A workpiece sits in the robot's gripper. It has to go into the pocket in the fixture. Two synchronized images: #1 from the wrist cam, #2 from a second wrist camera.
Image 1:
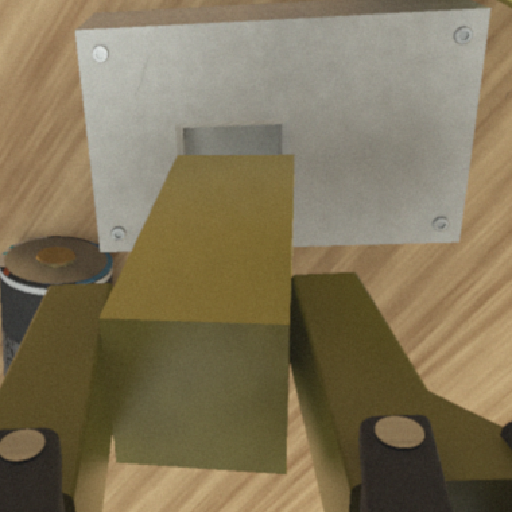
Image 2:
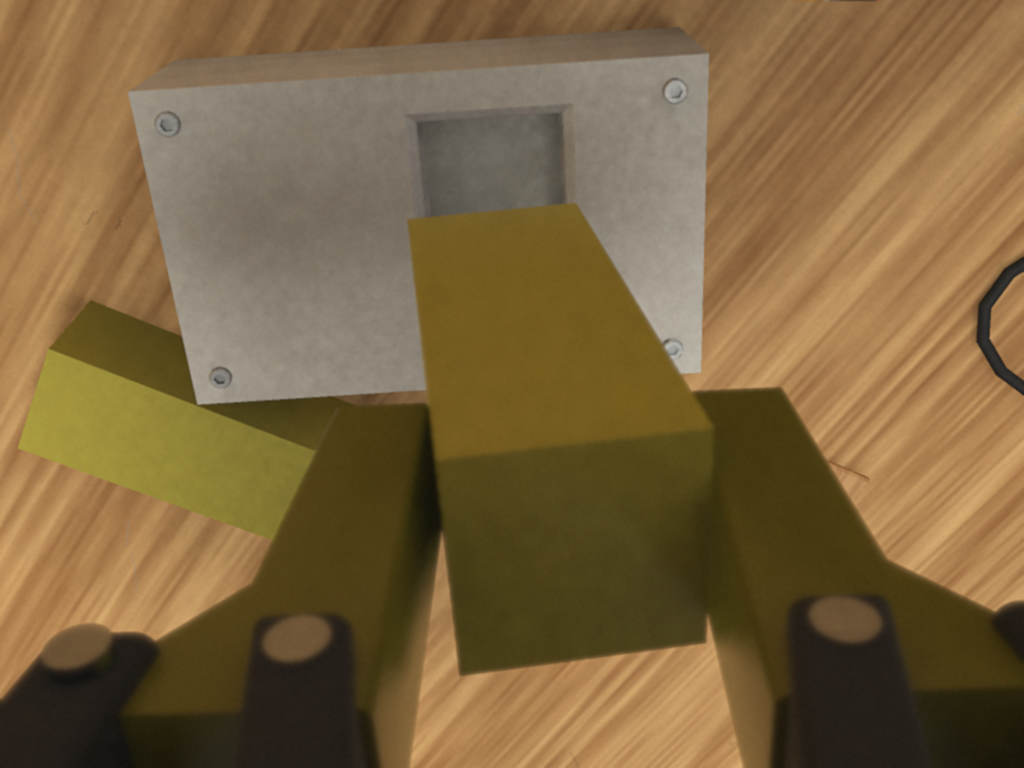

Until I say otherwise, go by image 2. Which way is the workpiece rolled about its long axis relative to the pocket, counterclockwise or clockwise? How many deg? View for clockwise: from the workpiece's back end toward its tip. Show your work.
Across its tip, its midline runs from [415, 298] to [578, 281]
Matched to the pocket, that would run from [415, 298] to [578, 281]
So it's rolled about 0°
Answer: 0°

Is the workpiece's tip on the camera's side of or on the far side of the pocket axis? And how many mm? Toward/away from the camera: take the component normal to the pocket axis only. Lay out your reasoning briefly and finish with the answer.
Image 2: tip at [497, 289], pocket at [494, 191]
Image 1: tip at [236, 209], pocket at [233, 175]
Let g be the gap along the axis, d the offset away from image 2's camera, and s the offset to the right in image 2
s ≈ 0.1 mm
In image 2 it looks 14.0 mm out along the axis: 0.29 g + 0.96 d = 14.0
In image 1 it looks 7.1 mm out along the axis: 0.34 g - 0.94 d - 0.07 s = 7.1
Solving: g = 33.4 mm, d = 4.5 mm
Answer: far side, 4.5 mm

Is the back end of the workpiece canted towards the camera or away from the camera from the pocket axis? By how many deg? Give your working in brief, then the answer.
Tip at [497, 289]
50 mm back along its center line: [553, 470]
If it were straight, that would be at [503, 473]
The difference has a component of 0.7 px towards the camera
At about 8.36 px/mm, that's 0.7 / 8.36 = 0.1 mm
Its back end leans asin(0.1 / 50) = 0° that way
Answer: 0°

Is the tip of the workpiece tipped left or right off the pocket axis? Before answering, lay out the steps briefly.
Tip at [497, 289]
50 mm back along its center line: [553, 470]
If it were straight, that would be at [503, 473]
The difference has a component of 50.3 px right
At about 9.8 px/mm, that's 50.3 / 9.8 = 5.1 mm
Its back end leans asin(5.1 / 50) = 6° that way, so its tip points left
Answer: left
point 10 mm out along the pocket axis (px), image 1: [233, 189]
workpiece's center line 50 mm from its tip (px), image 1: [209, 337]
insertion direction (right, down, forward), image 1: [0.06, -0.46, 0.89]
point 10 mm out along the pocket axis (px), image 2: [494, 209]
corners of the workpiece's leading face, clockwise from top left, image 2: [407, 219], [576, 202], [581, 355], [423, 372]
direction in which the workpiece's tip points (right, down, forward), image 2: [-0.13, -0.45, 0.89]
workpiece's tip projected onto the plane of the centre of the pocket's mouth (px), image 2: [495, 217]
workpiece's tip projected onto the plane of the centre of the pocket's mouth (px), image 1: [233, 158]
